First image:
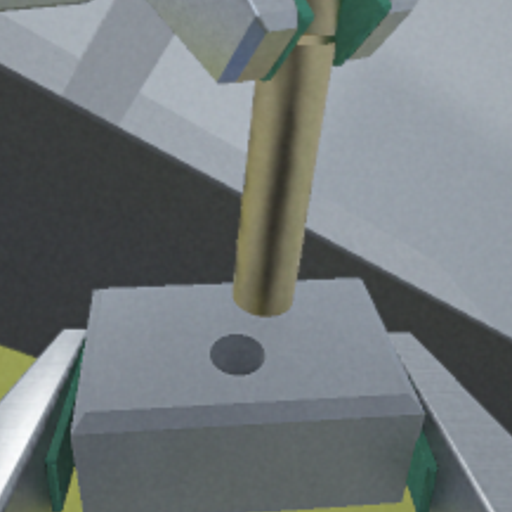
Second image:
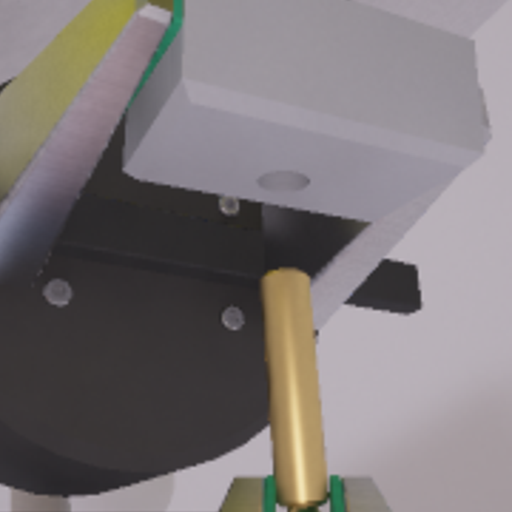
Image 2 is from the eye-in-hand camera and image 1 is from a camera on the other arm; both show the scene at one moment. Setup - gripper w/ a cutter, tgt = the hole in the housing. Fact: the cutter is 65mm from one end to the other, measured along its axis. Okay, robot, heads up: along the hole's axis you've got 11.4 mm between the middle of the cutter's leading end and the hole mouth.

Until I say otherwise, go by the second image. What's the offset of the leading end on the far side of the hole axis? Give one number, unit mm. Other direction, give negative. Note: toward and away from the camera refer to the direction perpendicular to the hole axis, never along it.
4.2

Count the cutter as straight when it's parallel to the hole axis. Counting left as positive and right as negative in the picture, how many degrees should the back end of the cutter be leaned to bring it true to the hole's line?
4°

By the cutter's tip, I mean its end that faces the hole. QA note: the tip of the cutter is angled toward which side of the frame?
Left

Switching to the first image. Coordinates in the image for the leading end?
(261, 301)

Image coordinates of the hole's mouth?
(237, 354)

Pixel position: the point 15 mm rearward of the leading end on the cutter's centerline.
(278, 177)

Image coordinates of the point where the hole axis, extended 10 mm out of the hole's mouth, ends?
(240, 289)

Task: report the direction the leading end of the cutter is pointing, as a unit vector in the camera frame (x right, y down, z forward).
[-0.07, 0.89, 0.44]

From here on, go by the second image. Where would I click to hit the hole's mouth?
(283, 182)

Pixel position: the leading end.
(283, 274)

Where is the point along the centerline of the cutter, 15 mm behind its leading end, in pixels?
(293, 388)

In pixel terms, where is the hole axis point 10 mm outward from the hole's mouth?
(284, 254)

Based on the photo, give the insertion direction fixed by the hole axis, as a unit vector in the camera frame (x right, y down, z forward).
[0.00, -0.96, 0.28]

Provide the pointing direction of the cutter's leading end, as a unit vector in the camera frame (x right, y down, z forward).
[-0.07, -0.96, 0.28]

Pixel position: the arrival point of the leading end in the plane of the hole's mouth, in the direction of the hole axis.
(283, 195)

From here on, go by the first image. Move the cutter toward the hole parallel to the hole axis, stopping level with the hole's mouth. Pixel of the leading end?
(257, 377)

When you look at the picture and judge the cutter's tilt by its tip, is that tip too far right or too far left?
The tip is too far left.

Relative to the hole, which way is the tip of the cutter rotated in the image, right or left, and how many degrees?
Left, 3 degrees

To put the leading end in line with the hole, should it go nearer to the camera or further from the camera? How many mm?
3.4 mm further

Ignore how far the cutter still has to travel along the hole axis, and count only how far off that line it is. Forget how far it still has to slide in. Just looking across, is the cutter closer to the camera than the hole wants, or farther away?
closer
